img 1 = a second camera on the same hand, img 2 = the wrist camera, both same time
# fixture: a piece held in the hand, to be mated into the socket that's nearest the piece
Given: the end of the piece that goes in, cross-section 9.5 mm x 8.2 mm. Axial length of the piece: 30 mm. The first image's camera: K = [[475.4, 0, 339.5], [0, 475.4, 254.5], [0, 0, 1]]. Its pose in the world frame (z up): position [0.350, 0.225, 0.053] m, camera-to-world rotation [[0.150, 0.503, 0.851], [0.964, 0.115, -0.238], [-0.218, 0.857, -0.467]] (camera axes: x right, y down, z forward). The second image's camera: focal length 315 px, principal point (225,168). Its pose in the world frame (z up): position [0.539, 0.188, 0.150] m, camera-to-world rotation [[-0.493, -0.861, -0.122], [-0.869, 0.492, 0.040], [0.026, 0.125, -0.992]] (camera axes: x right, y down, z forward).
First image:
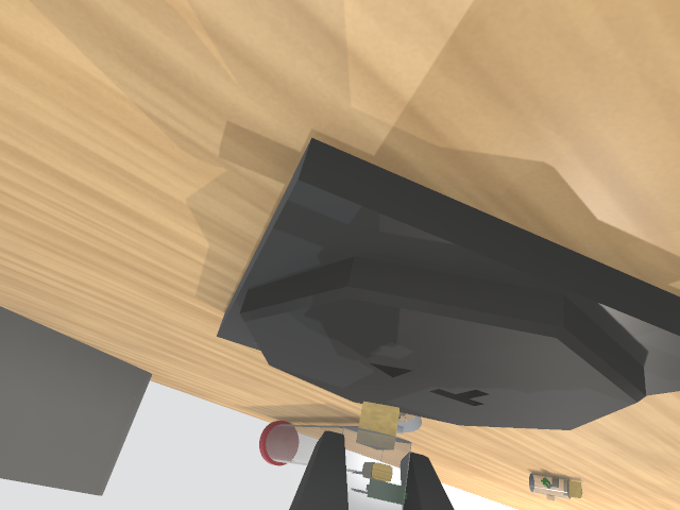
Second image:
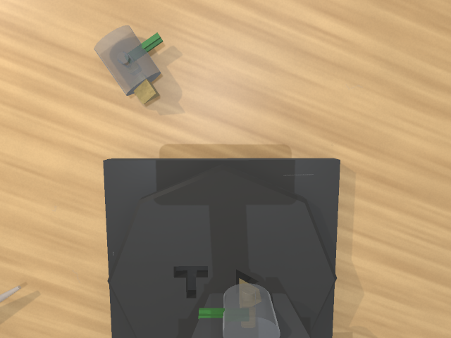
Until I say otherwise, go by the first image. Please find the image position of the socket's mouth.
(391,370)

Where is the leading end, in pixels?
(382,406)

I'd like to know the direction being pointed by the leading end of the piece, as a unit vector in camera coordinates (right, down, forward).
[0.20, -0.88, 0.44]

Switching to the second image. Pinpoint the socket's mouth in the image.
(243,281)

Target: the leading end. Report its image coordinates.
(245,288)

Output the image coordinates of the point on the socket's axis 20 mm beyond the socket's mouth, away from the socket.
(247,306)

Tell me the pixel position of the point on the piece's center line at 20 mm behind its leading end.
(249,315)

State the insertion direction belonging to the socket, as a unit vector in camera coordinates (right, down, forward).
[-0.03, -0.13, 0.99]

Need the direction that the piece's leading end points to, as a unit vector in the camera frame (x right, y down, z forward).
[0.00, -0.10, 1.00]

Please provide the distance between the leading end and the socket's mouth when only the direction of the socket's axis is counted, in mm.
9.3

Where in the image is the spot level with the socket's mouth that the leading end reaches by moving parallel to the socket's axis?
(243,278)

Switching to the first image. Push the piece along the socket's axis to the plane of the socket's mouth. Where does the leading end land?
(388,371)

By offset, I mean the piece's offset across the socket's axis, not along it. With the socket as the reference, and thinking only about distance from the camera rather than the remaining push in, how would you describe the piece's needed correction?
Closer to the camera

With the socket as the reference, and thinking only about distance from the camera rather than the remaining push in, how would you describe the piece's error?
Further from the camera than the target

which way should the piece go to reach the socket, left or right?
right

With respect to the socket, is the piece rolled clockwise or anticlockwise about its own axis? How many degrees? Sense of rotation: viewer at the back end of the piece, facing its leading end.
0 degrees

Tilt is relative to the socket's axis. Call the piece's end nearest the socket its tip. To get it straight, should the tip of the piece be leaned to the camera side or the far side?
Lean it 2° to the far side.

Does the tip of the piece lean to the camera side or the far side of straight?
It leans to the camera side, by 2°.
